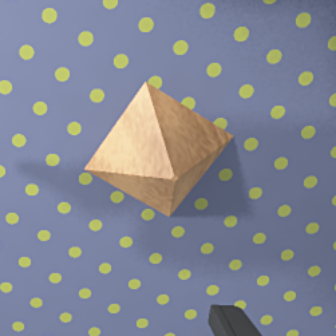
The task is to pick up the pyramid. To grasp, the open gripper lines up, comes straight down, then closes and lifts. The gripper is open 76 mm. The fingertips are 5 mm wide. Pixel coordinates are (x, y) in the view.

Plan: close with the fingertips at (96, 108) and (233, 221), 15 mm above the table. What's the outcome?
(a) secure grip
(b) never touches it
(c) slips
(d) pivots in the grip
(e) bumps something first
c
